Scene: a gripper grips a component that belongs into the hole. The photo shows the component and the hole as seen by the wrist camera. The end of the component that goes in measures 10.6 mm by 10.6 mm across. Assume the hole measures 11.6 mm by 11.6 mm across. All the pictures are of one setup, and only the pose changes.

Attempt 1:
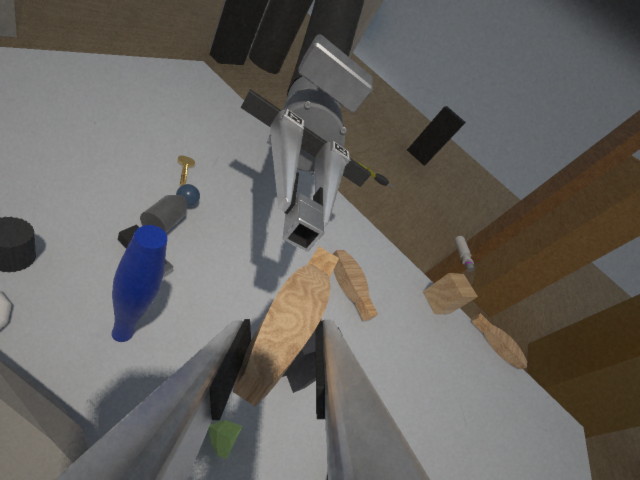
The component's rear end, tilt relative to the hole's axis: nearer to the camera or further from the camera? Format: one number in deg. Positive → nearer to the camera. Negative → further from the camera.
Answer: 14

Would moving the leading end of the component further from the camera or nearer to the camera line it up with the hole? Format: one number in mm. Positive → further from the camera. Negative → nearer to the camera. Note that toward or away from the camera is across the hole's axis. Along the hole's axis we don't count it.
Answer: -2.4

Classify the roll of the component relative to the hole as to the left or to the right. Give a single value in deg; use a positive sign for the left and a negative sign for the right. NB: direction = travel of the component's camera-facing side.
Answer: 9

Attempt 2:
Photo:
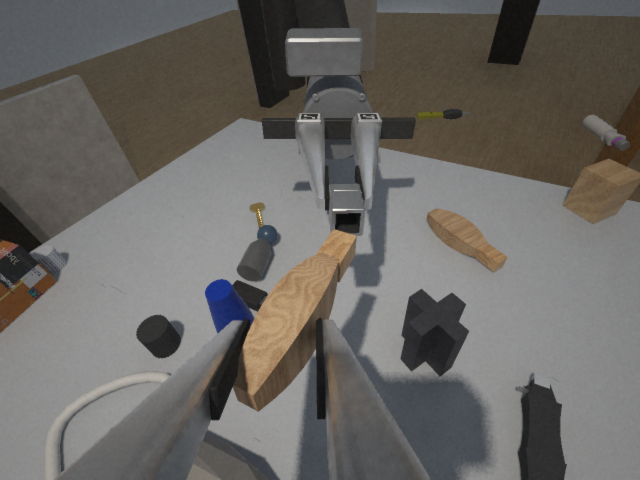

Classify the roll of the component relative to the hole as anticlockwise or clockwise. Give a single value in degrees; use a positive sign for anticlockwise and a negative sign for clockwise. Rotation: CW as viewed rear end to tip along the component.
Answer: 0

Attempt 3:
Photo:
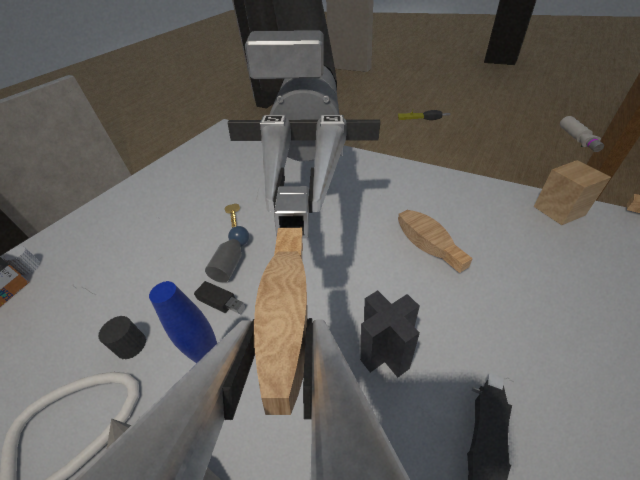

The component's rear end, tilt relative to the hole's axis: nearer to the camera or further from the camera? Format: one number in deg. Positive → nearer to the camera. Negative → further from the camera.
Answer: 0

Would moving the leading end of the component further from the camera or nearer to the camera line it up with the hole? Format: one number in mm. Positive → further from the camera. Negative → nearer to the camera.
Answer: 0.0

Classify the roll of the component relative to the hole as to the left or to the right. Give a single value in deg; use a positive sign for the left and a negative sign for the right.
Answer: 0

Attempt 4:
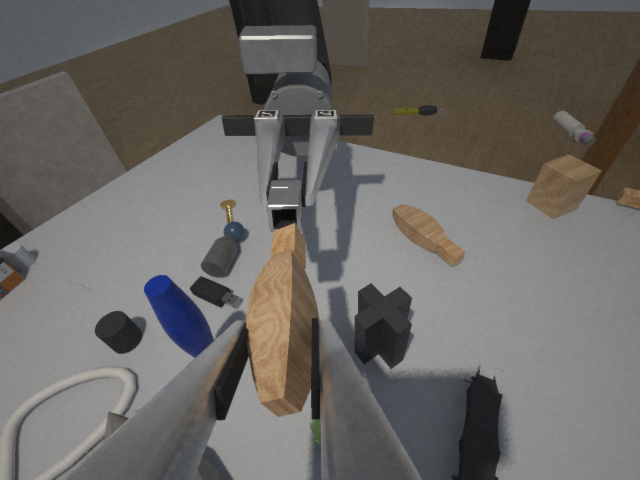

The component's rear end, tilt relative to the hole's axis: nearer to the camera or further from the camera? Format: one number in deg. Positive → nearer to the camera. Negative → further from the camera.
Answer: -1

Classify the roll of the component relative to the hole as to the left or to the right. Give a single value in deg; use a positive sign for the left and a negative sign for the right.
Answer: 24

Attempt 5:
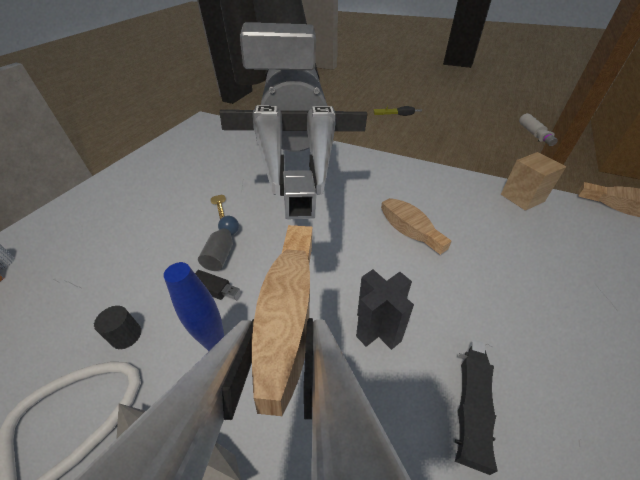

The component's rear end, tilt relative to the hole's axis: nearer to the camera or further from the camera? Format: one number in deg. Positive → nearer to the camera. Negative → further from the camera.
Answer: 0

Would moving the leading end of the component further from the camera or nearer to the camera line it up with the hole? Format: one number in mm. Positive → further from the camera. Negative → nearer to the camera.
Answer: -0.1

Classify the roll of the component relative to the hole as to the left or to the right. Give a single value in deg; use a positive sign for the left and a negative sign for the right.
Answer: 1

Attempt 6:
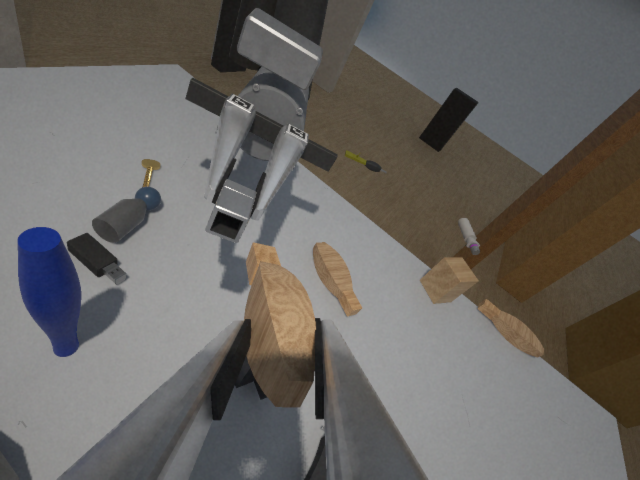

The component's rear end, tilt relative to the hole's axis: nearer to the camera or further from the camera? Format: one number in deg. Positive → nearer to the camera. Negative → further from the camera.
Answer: 14

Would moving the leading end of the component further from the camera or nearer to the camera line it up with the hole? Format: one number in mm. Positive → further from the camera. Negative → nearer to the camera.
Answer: -9.3

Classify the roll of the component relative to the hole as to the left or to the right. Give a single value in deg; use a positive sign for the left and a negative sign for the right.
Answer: 4

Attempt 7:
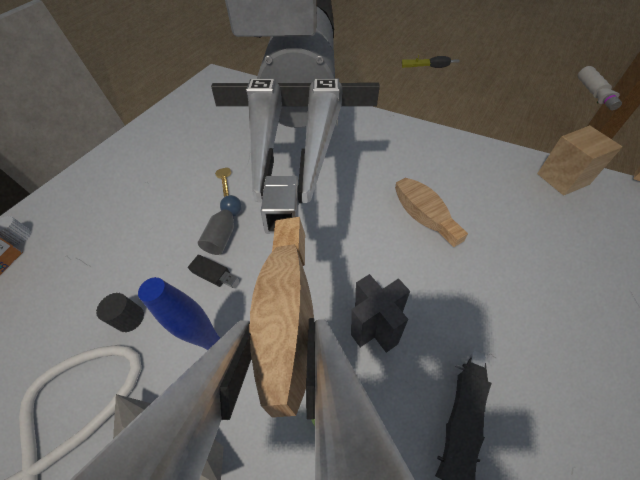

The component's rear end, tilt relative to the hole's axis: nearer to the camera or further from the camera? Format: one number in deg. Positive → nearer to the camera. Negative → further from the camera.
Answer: 4

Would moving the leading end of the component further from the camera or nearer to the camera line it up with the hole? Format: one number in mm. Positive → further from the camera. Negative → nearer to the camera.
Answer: 2.4

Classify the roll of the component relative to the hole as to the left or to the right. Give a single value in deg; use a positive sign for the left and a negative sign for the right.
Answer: 11

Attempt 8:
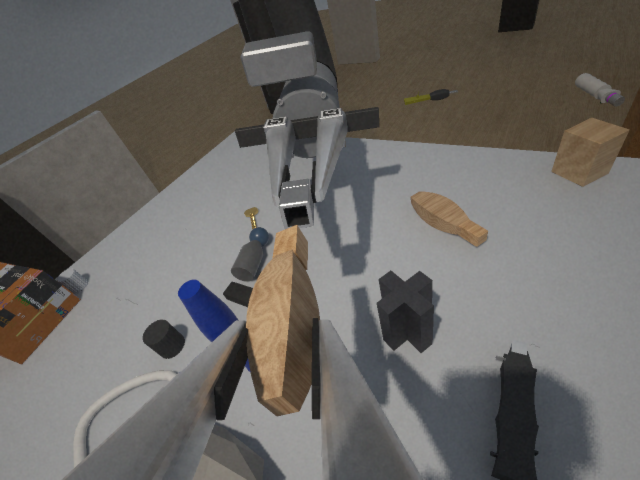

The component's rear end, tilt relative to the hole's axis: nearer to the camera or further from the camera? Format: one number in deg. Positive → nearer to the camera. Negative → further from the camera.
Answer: 0

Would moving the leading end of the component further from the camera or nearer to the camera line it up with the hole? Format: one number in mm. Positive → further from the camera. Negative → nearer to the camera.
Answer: 3.0

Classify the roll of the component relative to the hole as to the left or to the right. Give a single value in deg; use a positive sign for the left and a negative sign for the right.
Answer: 16
